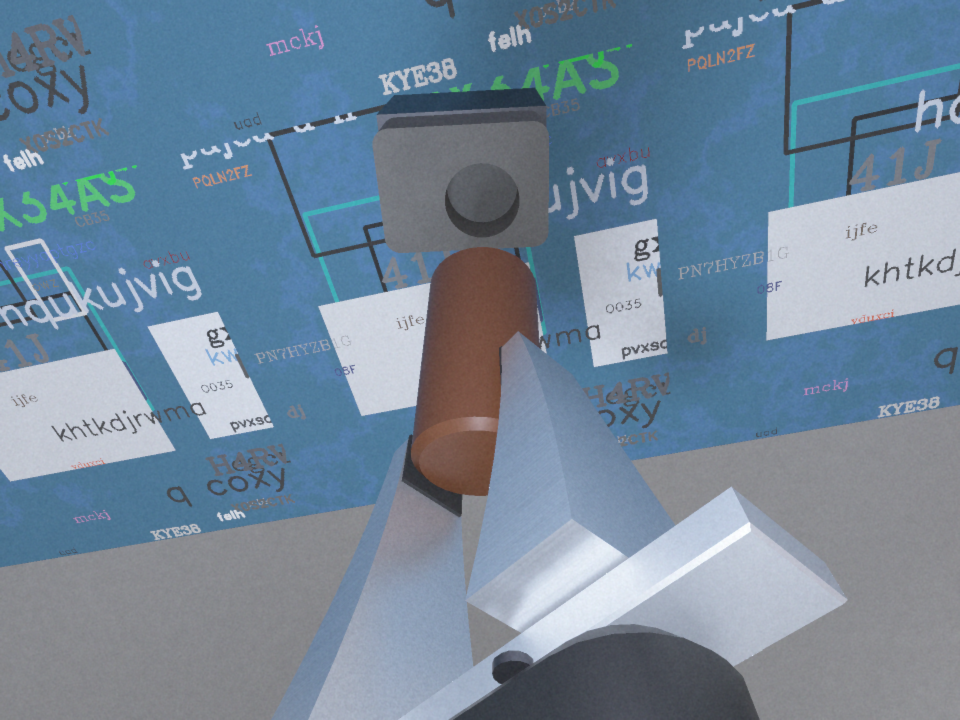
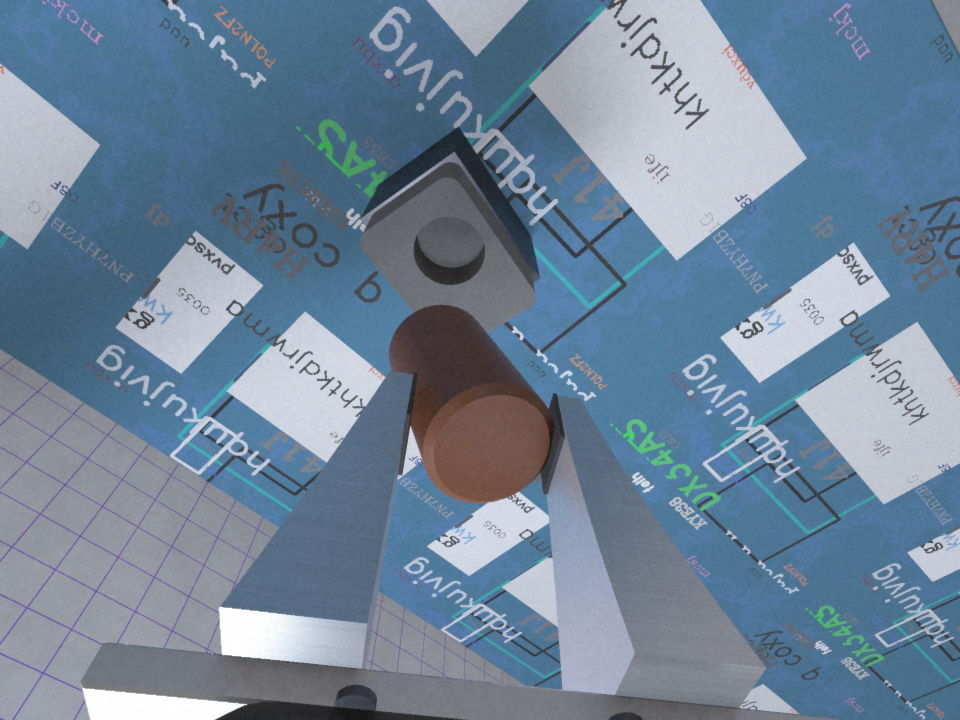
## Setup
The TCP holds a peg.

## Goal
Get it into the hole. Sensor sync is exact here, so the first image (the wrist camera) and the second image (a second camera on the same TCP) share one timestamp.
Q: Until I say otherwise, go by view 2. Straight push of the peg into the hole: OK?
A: Not yet. Swing the peg's rear end 14° left and 10° to the far side, pivoting on its tip. Then slide it straight in.
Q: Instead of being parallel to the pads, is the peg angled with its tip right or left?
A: left
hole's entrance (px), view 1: (482, 201)
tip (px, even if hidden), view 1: (483, 285)
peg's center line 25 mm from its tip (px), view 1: (481, 347)
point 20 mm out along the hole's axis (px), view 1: (482, 216)
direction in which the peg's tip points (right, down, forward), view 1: [0.02, -0.74, 0.68]
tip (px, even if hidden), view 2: (437, 350)
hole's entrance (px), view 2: (449, 251)
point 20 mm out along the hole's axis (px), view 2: (447, 269)
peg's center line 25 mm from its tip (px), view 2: (455, 383)
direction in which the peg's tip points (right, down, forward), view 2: [-0.26, -0.37, 0.89]
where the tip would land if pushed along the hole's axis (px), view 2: (449, 251)
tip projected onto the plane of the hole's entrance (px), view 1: (482, 201)
